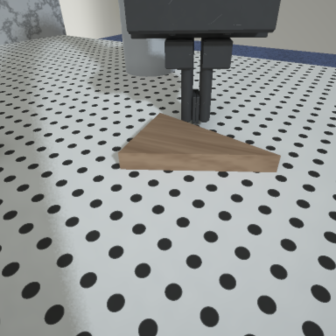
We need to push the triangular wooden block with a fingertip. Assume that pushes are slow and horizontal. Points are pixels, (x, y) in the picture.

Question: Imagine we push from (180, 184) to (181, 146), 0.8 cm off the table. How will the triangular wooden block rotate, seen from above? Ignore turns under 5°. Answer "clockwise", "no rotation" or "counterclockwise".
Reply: no rotation
